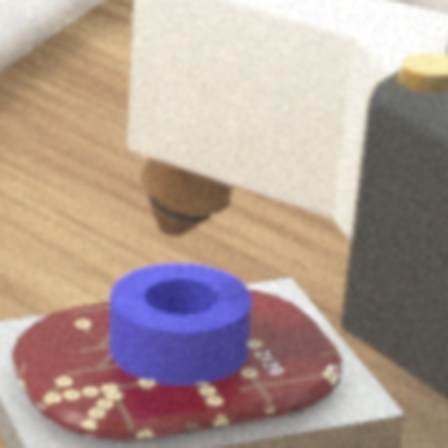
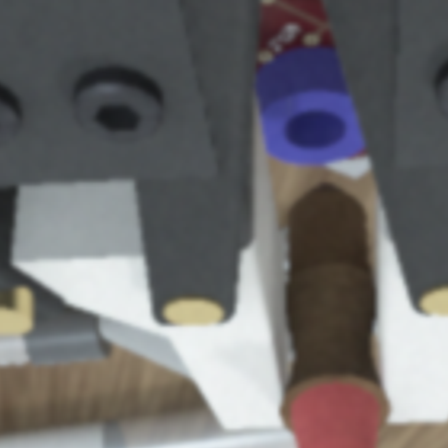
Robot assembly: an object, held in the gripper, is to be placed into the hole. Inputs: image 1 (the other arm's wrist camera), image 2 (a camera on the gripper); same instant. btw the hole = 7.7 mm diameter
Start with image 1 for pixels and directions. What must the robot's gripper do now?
Swing the object's back end 15° to the left and 8° away from the viewer, pivoting on its tip. Move the object 1.2 mm to the right. Then push it straight in.
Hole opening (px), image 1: (181, 296)
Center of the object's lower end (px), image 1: (171, 228)
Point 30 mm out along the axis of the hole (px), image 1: (190, 19)
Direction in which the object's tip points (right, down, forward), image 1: [-0.27, 0.71, 0.65]
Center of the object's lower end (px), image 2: (325, 191)
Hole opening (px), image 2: (314, 130)
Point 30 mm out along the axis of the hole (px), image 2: (328, 357)
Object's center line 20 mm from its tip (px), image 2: (331, 314)
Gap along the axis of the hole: 8.0 mm
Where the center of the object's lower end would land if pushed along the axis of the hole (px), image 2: (322, 134)
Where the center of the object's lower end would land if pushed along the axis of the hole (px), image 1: (168, 297)
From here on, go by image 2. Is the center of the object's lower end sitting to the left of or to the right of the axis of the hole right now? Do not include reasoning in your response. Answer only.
Right
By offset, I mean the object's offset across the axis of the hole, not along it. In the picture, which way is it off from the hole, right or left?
right
